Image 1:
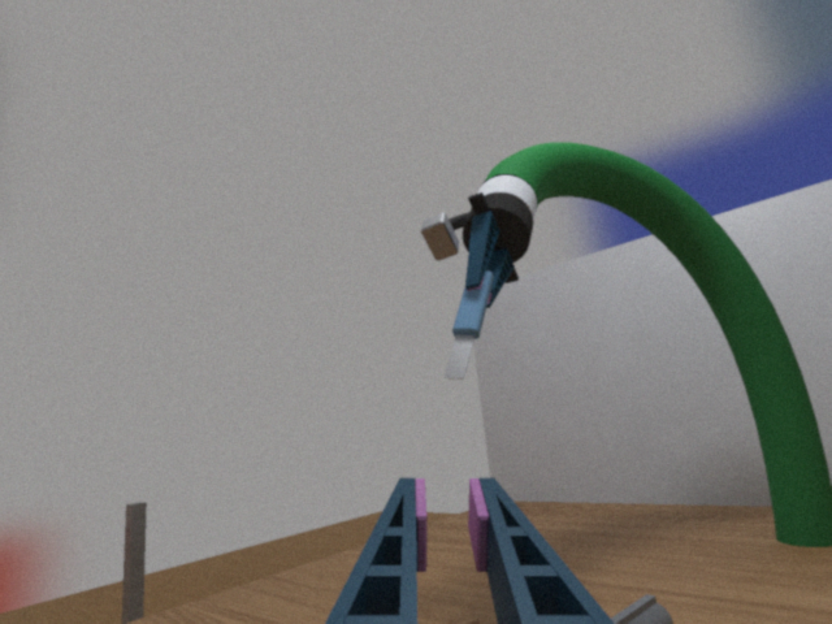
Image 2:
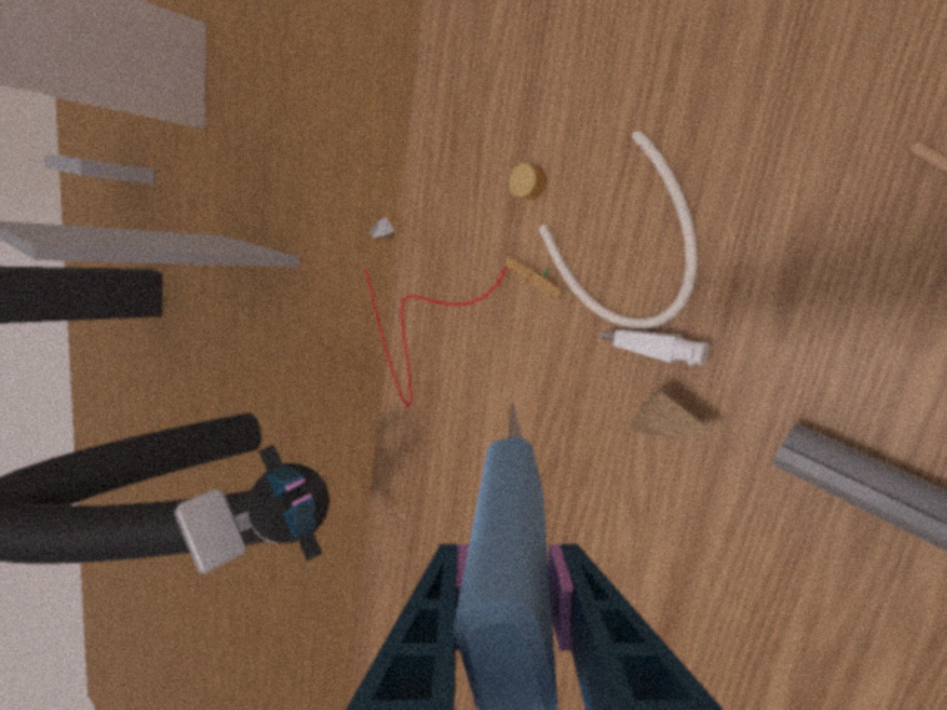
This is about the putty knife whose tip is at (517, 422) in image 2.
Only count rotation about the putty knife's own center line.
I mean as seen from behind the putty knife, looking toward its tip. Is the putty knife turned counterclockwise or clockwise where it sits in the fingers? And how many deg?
Counterclockwise, 14°
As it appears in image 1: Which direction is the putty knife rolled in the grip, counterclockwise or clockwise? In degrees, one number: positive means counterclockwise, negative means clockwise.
-14
